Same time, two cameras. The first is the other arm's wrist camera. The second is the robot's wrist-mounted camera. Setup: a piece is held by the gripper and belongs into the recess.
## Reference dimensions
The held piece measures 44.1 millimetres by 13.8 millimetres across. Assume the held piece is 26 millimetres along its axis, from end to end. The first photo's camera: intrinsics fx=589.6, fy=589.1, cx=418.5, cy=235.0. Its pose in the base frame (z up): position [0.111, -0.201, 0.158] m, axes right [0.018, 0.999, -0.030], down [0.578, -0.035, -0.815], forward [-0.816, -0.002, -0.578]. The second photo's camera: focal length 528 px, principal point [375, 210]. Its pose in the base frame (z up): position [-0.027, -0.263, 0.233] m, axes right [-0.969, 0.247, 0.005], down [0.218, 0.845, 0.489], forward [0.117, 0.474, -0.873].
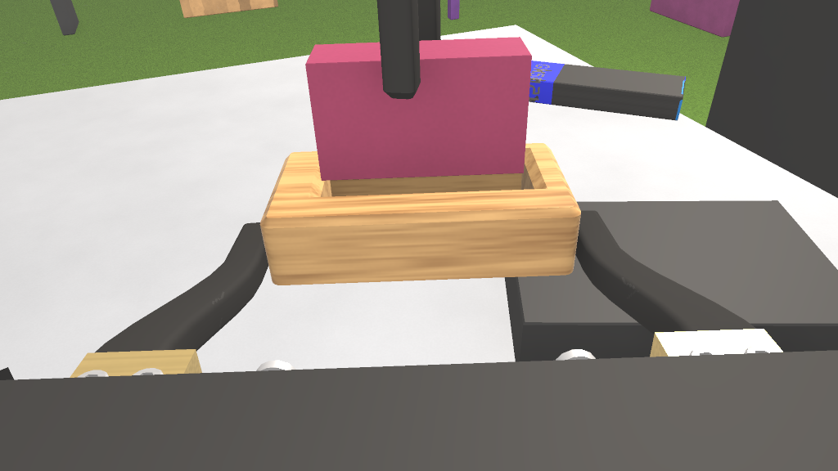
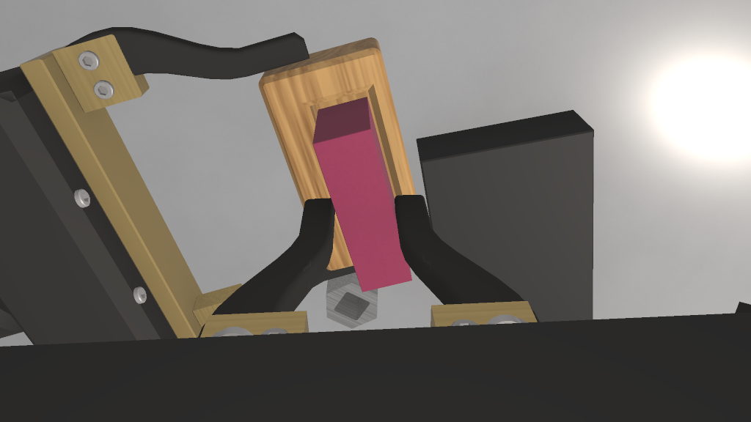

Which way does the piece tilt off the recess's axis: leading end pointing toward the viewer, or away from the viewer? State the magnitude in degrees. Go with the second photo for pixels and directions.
0 deg
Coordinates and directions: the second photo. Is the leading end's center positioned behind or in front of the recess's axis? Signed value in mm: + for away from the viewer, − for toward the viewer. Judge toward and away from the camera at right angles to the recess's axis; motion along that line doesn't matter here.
-1.2
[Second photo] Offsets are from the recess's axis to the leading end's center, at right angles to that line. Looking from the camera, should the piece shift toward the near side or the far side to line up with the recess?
Far side
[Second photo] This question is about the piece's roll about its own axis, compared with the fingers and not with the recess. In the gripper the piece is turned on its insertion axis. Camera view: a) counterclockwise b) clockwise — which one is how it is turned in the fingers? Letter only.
a
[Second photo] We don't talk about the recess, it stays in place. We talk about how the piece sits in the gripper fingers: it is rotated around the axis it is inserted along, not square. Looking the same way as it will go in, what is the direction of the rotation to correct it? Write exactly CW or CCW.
CW
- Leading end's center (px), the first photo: [421, 163]
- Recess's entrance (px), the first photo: [426, 171]
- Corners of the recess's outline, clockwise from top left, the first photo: [327, 158], [523, 151], [536, 184], [318, 192]
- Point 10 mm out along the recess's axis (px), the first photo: [425, 129]
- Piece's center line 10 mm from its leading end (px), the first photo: [420, 121]
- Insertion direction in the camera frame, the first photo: [0.03, 0.84, 0.54]
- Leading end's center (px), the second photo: [363, 174]
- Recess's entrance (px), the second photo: [360, 176]
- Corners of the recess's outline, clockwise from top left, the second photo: [309, 108], [368, 92], [406, 235], [354, 247]
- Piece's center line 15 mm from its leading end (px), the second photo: [364, 198]
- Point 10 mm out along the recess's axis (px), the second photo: [361, 191]
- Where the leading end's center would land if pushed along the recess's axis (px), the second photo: [363, 172]
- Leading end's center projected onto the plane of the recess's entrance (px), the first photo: [421, 169]
